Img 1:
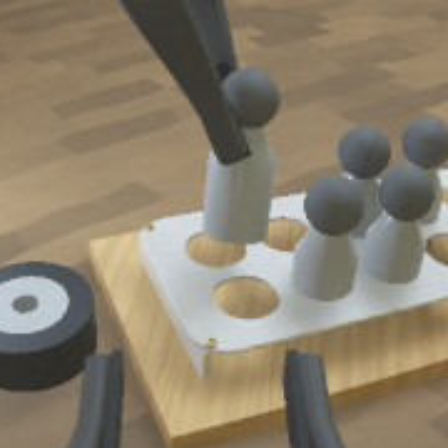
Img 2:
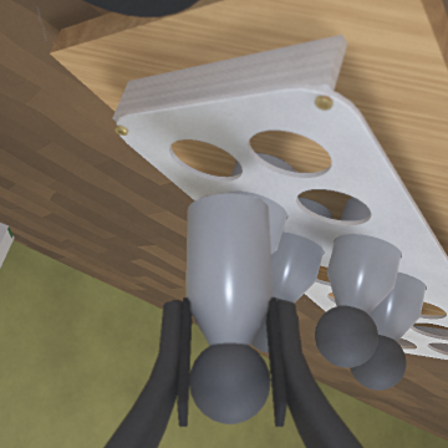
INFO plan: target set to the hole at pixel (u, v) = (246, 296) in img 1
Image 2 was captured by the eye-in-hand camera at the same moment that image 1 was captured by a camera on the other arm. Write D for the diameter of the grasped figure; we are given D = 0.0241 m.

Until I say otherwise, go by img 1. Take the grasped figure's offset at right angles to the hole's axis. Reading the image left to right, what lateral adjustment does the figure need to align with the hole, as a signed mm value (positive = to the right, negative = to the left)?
+6 mm
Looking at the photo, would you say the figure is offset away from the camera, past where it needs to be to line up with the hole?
Yes
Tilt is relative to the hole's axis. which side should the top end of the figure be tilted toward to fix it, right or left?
left
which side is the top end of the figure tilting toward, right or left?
right
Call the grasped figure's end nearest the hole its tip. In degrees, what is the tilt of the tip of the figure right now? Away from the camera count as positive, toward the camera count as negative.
-17°
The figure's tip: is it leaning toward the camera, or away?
toward
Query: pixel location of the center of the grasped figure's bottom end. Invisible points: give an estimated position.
(234, 234)
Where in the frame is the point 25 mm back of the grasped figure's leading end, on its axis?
(241, 167)
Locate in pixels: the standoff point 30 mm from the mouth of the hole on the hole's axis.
(252, 229)
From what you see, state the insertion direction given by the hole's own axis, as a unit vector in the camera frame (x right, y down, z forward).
[-0.01, 0.77, 0.64]
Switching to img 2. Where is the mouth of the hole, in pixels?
(205, 161)
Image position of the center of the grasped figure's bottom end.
(228, 209)
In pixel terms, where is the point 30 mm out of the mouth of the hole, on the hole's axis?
(175, 245)
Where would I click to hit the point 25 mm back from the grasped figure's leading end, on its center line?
(229, 291)
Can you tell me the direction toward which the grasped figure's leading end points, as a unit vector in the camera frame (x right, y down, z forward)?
[0.00, -0.94, 0.33]
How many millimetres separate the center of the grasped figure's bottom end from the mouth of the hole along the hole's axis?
17 mm
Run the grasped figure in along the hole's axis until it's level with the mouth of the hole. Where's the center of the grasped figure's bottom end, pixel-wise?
(245, 159)
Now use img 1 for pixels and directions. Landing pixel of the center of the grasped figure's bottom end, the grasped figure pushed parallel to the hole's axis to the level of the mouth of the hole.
(231, 271)
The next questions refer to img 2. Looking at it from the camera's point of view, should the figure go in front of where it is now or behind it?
behind
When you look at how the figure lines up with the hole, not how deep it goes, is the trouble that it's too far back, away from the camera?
No
